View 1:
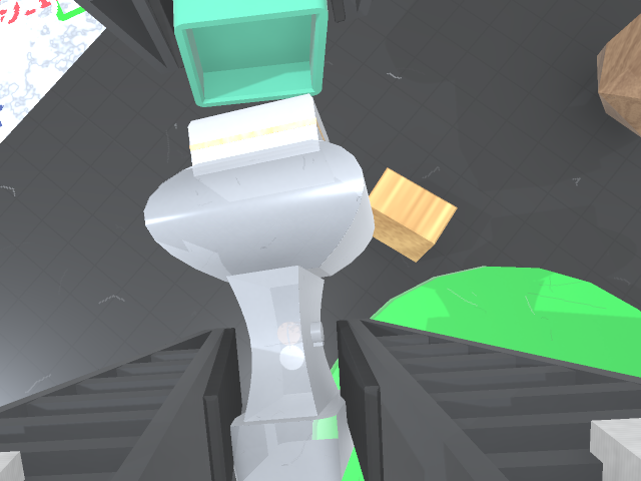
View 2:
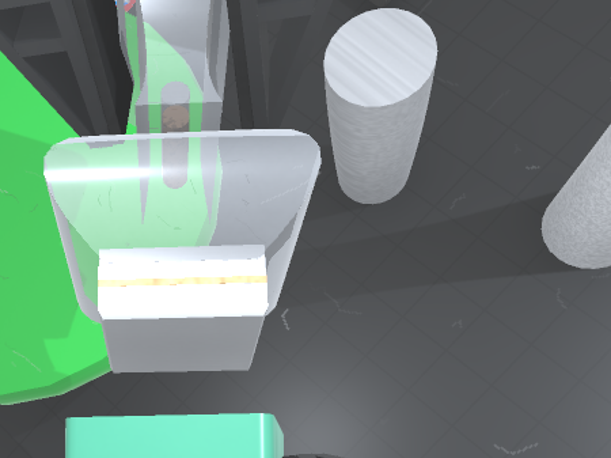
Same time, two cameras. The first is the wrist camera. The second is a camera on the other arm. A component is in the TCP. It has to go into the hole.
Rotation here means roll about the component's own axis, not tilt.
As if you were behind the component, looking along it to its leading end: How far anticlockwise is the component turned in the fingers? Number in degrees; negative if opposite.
11

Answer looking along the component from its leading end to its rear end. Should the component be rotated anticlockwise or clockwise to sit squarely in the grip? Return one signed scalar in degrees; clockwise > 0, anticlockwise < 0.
-11

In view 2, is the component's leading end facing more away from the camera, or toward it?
Toward

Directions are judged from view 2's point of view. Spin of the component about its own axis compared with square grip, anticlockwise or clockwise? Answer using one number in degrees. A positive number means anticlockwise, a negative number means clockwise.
-11
